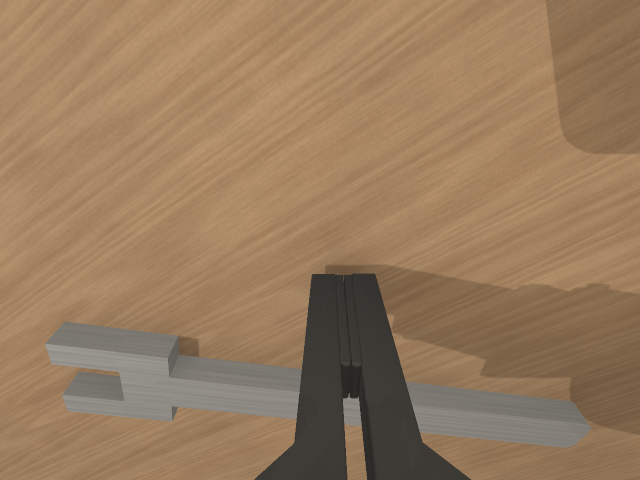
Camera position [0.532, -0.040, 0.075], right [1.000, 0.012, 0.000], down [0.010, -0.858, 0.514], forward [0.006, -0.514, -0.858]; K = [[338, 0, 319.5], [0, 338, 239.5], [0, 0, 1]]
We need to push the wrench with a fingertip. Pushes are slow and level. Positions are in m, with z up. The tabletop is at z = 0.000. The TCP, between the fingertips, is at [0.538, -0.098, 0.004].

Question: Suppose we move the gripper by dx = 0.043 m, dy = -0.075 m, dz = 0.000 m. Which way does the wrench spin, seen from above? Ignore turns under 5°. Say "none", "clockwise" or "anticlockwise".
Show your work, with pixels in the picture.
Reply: The push goes from [342, 291] to [445, 445].
In the picture, it goes mostly down.
The center of mass is at [314, 396].
The push's line passes right of the center of mass.
Pushing down, right of the center of mass, turns it clockwise.
Answer: clockwise
